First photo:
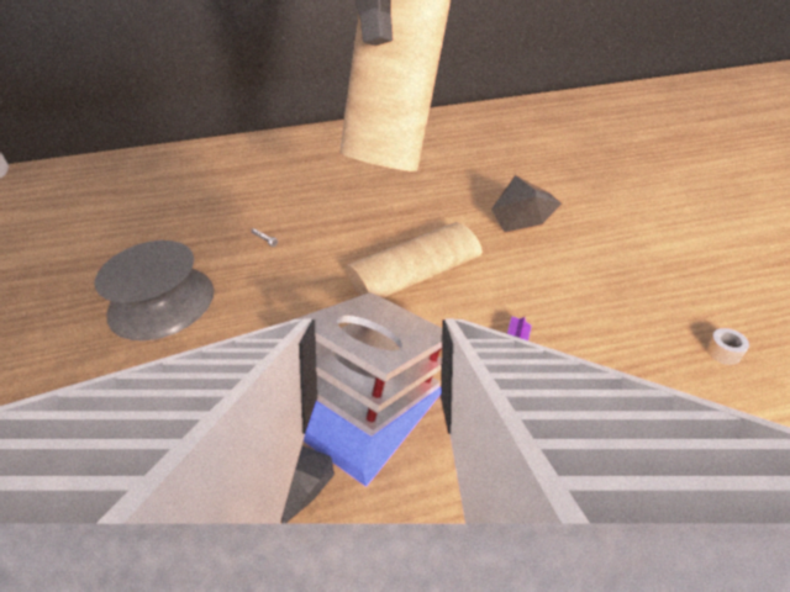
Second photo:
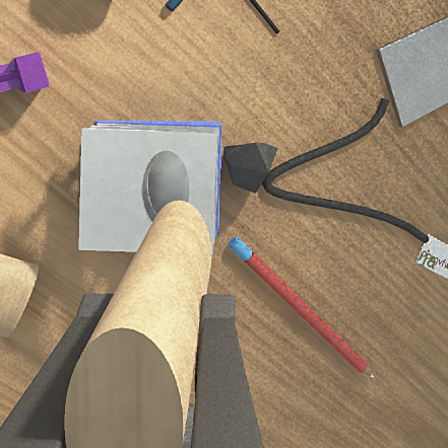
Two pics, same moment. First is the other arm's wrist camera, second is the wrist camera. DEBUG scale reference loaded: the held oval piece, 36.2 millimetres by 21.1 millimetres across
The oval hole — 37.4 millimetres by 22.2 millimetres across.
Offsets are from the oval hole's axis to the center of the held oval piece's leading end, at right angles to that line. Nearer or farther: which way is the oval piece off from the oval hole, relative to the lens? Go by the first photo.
Nearer
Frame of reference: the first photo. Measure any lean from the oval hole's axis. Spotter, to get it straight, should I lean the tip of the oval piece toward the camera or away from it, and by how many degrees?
Away from the camera, 2.0°
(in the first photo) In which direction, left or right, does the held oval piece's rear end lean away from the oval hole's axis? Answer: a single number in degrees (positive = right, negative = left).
-2.2
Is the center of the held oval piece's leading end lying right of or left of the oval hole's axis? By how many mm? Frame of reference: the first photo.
left, 12.3 mm
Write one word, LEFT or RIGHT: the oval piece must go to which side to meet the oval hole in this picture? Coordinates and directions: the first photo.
RIGHT
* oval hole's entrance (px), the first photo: (369, 332)
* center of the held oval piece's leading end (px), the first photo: (377, 160)
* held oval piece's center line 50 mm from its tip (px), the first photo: (399, 26)
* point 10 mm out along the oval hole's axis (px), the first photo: (373, 314)
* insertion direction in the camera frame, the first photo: [-0.21, 0.90, 0.37]
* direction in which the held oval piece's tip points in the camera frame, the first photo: [-0.18, 0.92, 0.34]
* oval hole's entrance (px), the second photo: (165, 190)
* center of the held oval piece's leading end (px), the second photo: (179, 255)
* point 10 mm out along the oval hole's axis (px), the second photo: (162, 195)
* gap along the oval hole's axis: 82.9 mm
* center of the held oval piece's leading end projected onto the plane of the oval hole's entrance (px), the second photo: (197, 202)
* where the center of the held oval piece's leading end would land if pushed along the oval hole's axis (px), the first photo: (341, 336)
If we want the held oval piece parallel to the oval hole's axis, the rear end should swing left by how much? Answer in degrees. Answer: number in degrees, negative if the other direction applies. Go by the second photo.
-0.6
